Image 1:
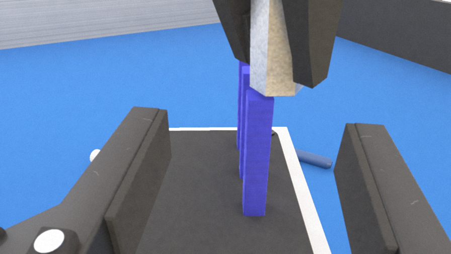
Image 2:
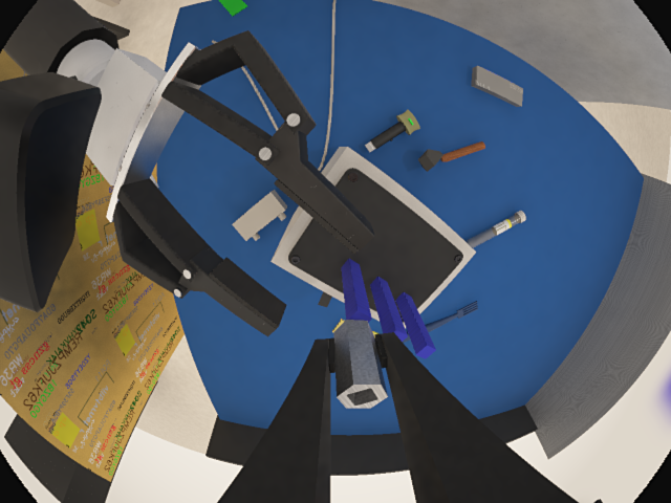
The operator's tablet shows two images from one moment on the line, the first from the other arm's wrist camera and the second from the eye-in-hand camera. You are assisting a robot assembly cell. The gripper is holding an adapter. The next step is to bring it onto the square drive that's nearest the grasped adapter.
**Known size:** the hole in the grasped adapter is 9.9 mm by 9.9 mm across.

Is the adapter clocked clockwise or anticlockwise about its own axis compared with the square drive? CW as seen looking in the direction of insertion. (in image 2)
clockwise

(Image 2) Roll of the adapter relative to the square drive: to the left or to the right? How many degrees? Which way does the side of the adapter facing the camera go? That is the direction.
right, 32°

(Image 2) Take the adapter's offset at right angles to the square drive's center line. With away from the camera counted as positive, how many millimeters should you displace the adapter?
-5.4 mm

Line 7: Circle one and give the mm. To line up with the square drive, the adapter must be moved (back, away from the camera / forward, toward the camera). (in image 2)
Forward, toward the camera, 5.4 mm

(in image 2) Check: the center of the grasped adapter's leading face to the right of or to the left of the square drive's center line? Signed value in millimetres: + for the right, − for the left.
-3.4

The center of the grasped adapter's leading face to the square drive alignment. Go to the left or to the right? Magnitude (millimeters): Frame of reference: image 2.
right, 3.4 mm

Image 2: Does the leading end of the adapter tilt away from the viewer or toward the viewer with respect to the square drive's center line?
away

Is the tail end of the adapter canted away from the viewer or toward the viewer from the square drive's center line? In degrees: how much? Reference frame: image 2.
toward, 2°
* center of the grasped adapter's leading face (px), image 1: (277, 86)
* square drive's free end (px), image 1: (260, 94)
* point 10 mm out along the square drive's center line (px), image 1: (261, 69)
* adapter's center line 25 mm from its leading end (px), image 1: (281, 17)
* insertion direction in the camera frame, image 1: [0.00, 0.86, 0.51]
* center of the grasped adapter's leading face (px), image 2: (353, 332)
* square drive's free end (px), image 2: (359, 320)
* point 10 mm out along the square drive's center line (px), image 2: (361, 334)
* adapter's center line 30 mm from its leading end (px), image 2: (360, 380)
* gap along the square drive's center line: 2.8 mm
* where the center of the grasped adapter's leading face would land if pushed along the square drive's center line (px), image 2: (353, 329)
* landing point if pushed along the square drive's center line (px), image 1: (276, 93)

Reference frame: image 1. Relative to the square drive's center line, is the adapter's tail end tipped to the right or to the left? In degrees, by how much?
left, 1°
